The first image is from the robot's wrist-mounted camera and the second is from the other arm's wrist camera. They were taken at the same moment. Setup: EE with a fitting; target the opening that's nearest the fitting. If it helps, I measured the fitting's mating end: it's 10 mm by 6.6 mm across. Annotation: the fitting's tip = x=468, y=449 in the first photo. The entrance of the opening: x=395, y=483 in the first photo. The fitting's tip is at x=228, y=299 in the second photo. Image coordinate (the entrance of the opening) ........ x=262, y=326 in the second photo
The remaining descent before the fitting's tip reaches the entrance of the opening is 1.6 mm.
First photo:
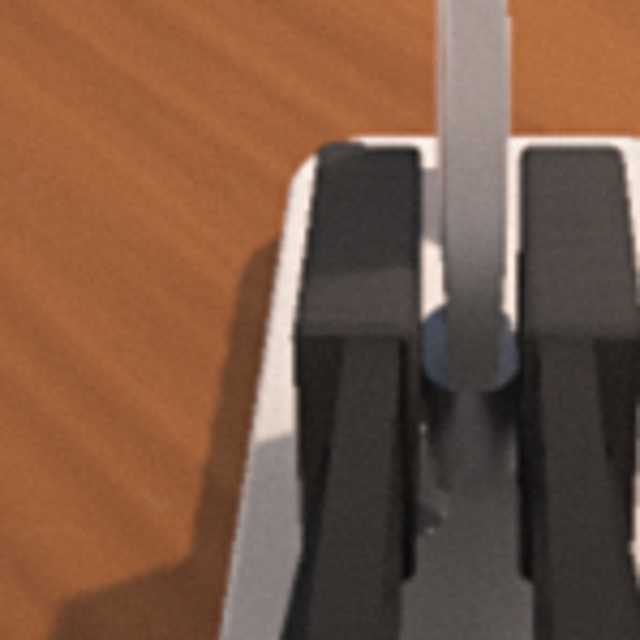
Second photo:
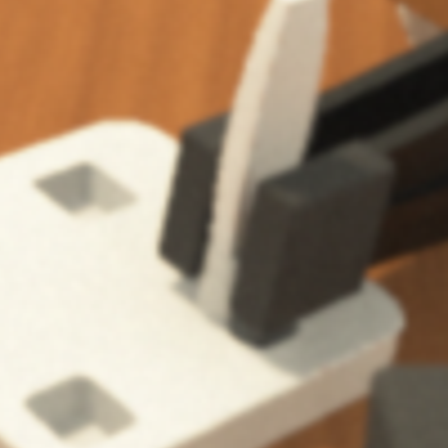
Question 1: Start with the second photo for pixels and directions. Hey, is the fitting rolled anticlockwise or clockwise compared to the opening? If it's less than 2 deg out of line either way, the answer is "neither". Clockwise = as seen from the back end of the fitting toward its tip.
Anticlockwise
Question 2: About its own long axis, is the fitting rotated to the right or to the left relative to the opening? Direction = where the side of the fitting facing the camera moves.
Right
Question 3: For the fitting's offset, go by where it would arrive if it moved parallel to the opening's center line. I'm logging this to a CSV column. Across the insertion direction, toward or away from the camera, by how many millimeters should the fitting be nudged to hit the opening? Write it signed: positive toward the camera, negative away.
1.8
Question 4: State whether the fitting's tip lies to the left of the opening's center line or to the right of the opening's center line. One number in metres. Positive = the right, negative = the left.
-0.0053
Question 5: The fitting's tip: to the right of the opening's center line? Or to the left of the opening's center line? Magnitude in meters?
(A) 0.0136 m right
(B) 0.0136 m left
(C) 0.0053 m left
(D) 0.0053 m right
C
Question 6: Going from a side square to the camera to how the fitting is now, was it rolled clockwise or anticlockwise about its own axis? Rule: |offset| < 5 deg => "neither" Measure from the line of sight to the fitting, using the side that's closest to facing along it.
Clockwise
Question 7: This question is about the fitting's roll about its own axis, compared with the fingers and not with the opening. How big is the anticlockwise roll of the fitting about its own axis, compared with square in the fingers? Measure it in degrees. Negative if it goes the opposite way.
4
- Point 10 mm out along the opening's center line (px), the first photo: x=393, y=376
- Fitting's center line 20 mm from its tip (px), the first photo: x=470, y=228
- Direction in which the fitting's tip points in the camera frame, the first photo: [-0.01, 0.89, 0.45]
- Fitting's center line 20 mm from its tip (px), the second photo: x=257, y=179
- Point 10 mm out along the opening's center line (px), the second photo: x=277, y=267
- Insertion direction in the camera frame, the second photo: [-0.14, 0.85, 0.51]
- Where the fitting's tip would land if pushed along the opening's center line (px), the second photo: x=226, y=309
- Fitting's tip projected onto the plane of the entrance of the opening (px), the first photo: x=468, y=466
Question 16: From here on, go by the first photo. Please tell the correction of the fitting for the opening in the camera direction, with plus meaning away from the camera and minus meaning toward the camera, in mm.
-1.5 mm
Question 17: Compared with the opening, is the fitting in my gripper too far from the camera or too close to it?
It's too far from the camera.
